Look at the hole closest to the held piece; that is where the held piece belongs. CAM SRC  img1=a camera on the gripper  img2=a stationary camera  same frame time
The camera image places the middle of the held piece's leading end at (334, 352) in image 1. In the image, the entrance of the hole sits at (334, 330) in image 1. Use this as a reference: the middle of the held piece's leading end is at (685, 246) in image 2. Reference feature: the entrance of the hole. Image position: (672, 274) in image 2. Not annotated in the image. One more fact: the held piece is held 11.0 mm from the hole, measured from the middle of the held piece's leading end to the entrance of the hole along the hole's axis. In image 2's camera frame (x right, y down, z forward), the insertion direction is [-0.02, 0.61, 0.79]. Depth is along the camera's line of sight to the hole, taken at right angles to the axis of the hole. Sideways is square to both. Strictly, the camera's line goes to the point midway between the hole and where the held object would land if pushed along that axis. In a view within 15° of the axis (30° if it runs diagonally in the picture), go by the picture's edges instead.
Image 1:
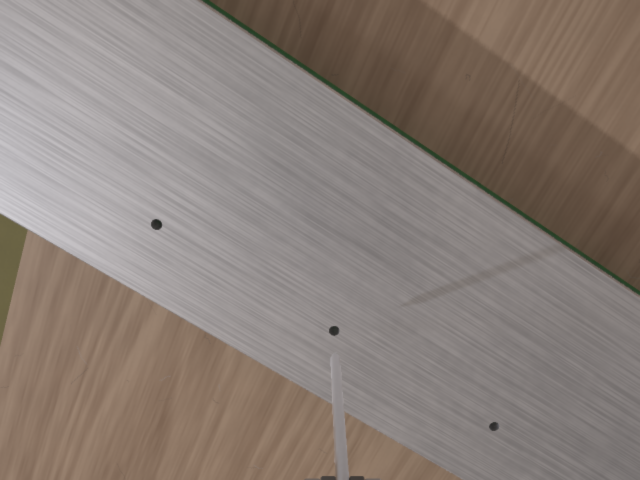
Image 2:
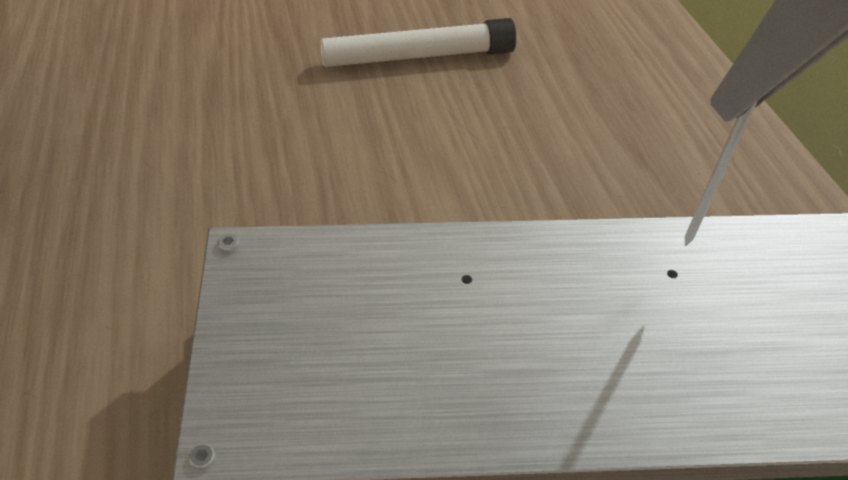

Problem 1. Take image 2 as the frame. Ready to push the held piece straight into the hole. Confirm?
Yes. It's lined up and straight, so push it straight in.
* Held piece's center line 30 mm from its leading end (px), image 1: (339, 432)
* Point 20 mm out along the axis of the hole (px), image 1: (336, 372)
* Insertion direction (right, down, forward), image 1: [0.00, -0.28, 0.96]
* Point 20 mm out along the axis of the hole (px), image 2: (696, 221)
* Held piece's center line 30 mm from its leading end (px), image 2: (726, 154)
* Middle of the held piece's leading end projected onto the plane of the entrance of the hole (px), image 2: (672, 273)
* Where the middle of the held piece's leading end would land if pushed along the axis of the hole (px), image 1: (333, 330)

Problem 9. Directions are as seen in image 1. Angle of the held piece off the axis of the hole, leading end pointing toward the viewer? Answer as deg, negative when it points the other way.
0
